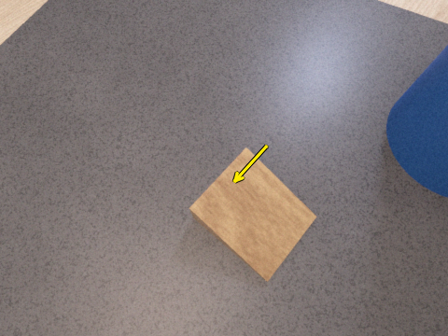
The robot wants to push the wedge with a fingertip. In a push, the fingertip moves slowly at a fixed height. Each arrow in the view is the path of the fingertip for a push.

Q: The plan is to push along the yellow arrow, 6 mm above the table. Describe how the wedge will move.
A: It slides, and turns counterclockwise by about 25° (seen from above).
